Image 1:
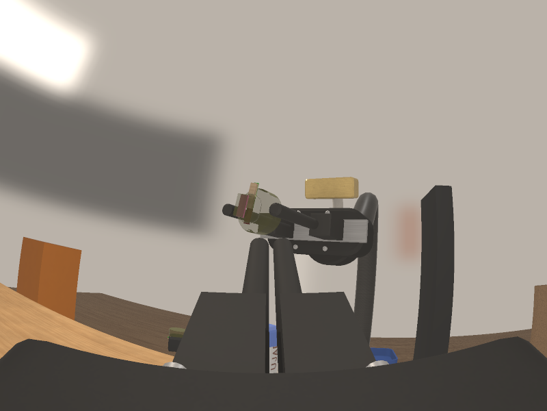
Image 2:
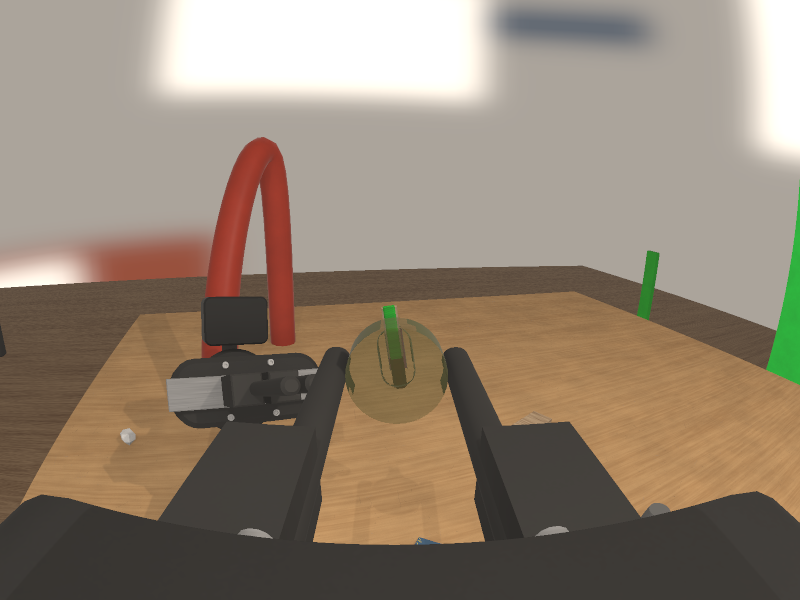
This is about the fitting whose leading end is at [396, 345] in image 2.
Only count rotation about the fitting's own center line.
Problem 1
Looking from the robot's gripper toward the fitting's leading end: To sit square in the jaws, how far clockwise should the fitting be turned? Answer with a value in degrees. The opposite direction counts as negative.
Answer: +8
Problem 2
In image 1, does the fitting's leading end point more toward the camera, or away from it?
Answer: toward
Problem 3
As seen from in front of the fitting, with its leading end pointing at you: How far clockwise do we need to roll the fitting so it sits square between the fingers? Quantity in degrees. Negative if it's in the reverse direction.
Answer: -8
